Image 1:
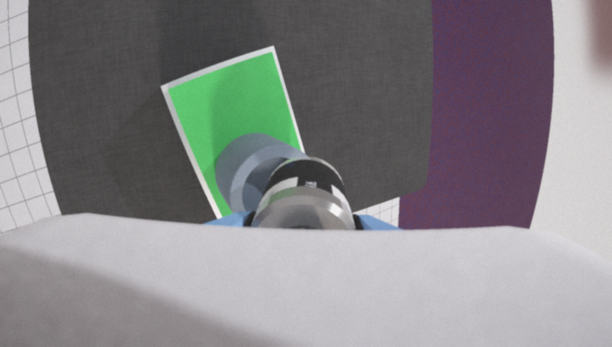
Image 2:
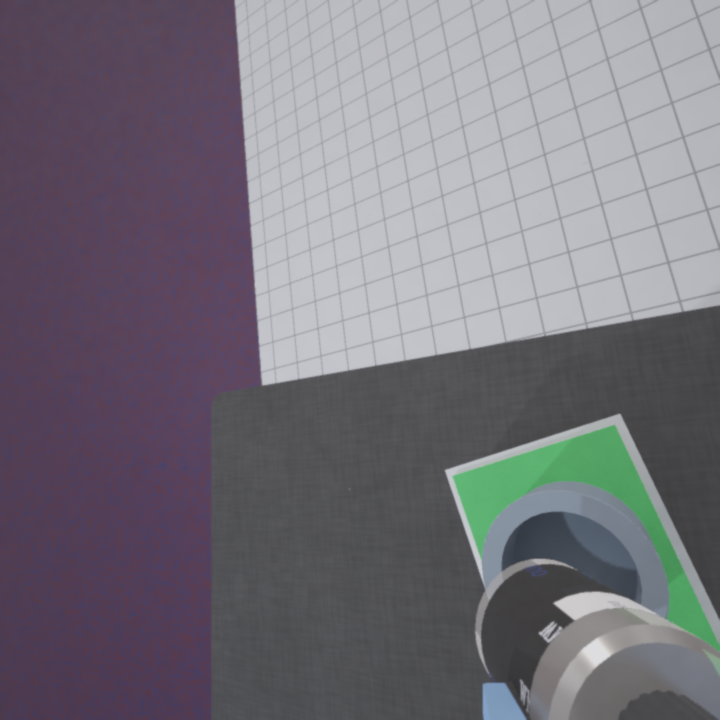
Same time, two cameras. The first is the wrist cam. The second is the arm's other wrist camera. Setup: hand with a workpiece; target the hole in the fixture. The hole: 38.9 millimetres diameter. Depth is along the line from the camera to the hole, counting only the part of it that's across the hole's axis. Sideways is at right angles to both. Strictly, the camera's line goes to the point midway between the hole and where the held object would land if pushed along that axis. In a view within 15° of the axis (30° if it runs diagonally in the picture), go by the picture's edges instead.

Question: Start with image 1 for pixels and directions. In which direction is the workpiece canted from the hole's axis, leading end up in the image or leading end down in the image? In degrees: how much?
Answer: up, 20°

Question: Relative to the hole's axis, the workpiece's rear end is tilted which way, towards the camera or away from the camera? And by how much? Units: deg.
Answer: towards, 22°

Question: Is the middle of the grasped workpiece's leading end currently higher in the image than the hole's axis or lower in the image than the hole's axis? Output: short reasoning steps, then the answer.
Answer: Leading end at (305, 192), hole at (276, 192)
Gap along the axis ≈ 23.3 mm
Pushed straight in, it lands at (285, 177)
Its miss has a component of 16.9 px up in the image
Scale that way ≈ 1.87 px/mm
Offset = 16.9 / 1.87 = 9.0 mm
Final answer: higher
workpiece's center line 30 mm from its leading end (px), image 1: (303, 222)
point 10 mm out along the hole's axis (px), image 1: (284, 199)
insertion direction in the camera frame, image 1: [-0.47, -0.29, 0.84]
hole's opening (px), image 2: (566, 577)
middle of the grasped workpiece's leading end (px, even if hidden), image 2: (541, 628)
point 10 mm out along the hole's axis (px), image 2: (564, 586)
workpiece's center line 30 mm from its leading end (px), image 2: (603, 690)
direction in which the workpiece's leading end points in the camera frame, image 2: [0.00, 0.17, 0.99]
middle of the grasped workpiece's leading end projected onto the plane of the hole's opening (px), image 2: (551, 601)
